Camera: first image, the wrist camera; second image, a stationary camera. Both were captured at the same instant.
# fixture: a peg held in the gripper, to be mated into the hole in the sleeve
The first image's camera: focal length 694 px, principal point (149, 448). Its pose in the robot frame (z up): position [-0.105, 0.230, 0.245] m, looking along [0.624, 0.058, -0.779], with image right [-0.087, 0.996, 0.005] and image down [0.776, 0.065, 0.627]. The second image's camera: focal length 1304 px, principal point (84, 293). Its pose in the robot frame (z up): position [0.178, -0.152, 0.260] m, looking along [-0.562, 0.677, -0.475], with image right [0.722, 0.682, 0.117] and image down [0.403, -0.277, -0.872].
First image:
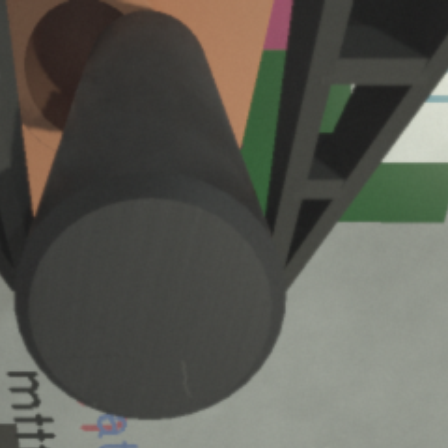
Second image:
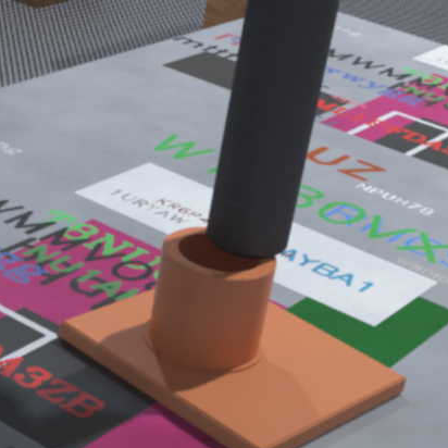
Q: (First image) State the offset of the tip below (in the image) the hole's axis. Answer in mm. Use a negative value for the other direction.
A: 2.0

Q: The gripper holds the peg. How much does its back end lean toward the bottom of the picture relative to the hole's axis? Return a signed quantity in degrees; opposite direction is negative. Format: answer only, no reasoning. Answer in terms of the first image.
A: 0

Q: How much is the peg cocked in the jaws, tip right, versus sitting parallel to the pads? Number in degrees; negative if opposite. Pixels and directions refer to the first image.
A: 0

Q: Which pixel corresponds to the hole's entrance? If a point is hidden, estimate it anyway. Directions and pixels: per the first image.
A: (87, 72)

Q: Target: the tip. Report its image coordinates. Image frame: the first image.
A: (147, 81)

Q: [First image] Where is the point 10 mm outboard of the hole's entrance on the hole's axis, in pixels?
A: (84, 80)

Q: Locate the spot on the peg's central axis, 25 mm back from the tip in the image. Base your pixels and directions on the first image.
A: (147, 104)

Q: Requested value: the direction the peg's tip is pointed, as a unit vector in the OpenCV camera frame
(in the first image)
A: [-0.01, -0.63, 0.78]

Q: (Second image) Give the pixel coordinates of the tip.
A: (245, 242)

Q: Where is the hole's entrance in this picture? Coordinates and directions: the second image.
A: (219, 251)

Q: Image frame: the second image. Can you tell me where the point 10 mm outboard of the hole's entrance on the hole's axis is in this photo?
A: (224, 228)

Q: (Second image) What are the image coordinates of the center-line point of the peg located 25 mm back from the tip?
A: (257, 182)

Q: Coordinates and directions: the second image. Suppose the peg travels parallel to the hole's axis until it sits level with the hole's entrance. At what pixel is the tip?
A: (245, 242)

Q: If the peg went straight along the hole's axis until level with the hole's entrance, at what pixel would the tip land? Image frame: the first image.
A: (147, 81)

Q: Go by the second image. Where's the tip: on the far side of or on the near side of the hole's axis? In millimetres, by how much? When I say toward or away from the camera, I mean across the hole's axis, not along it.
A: 12.5 mm to the far side

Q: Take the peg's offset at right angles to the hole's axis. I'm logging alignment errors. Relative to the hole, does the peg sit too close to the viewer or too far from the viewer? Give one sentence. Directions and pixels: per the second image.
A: It sits too far from the viewer.
